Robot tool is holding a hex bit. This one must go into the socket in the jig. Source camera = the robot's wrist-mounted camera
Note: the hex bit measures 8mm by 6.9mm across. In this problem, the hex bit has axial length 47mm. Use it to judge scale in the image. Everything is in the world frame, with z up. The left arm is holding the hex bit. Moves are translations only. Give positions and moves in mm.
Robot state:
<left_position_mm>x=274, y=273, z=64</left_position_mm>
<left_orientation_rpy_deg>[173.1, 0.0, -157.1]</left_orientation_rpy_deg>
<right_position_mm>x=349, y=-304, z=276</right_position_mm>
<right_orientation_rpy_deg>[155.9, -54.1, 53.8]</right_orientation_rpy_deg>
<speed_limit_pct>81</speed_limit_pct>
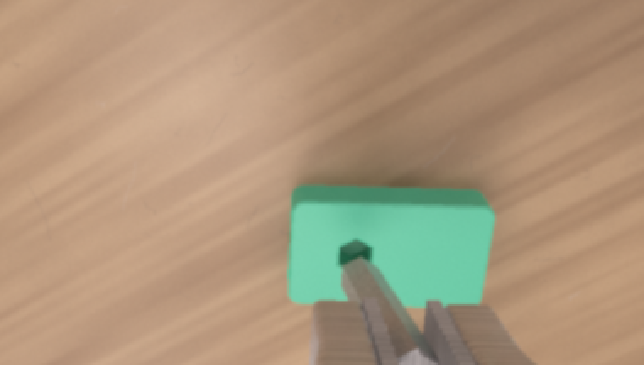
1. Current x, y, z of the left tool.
x=274, y=273, z=64
